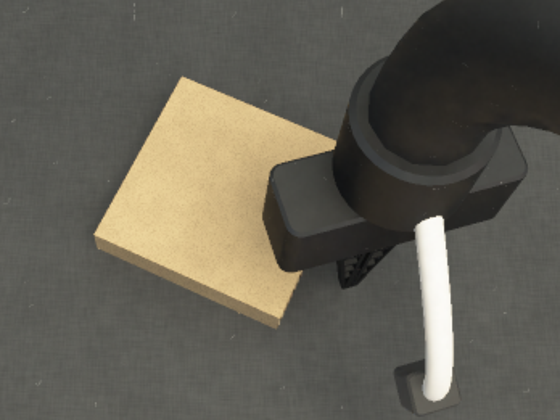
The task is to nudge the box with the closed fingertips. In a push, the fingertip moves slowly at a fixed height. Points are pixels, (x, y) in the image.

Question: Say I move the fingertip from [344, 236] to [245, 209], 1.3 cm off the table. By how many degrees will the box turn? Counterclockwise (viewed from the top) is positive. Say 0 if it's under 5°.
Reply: 0
